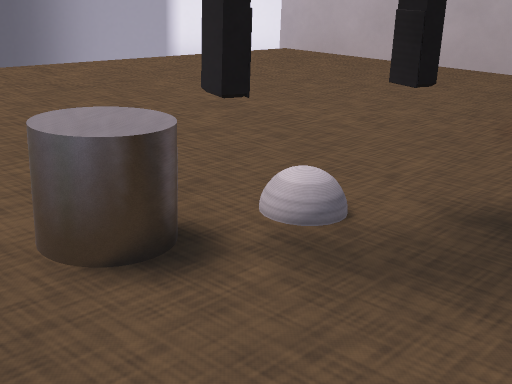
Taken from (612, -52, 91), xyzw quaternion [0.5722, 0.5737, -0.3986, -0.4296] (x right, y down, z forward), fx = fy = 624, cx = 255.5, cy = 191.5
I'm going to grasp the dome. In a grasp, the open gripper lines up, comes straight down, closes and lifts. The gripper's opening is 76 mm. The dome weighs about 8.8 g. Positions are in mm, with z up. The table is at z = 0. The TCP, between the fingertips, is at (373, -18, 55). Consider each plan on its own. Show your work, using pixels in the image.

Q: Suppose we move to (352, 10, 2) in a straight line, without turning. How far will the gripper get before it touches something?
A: Path of the gripper's tip: (326, 89) to (374, 202)
Height above the table: 55 mm to 2 mm
After 50 mm, a finger hits the dome at (279, 186).
Answer: About 50 mm

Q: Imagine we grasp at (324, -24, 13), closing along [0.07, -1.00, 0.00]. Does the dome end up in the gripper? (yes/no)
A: Open fingertips: (214, 158) and (371, 160)
Their height above the table: 13 mm
Way in: clear.
Between the pads: nothing. They close 12 mm to the side of it.
Answer: no
